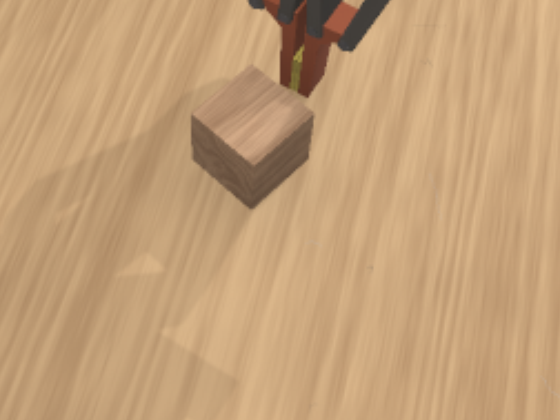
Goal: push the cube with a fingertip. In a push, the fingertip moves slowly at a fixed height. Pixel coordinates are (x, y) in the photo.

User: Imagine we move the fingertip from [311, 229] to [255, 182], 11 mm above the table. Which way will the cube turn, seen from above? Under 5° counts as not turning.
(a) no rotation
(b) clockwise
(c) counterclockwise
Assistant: b
